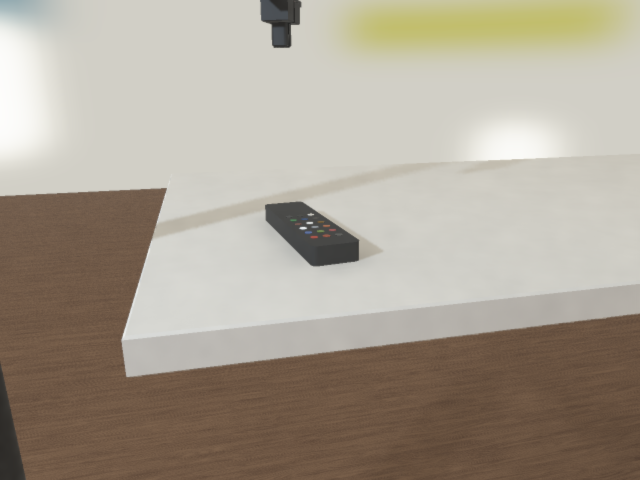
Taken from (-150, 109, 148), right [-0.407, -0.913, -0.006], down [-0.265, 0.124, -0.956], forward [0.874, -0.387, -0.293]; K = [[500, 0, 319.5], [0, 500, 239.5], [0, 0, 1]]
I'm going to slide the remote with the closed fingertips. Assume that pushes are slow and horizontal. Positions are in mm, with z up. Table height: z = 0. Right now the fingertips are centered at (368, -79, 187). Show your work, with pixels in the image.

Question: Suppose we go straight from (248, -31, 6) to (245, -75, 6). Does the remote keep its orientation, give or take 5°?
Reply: Center of mass: (306, 228)
Path: (283, 255) to (328, 249)
Looking along the push, its line passes 62 mm right of the center of mass.
Pushing on the right turns it counterclockwise.
Answer: No
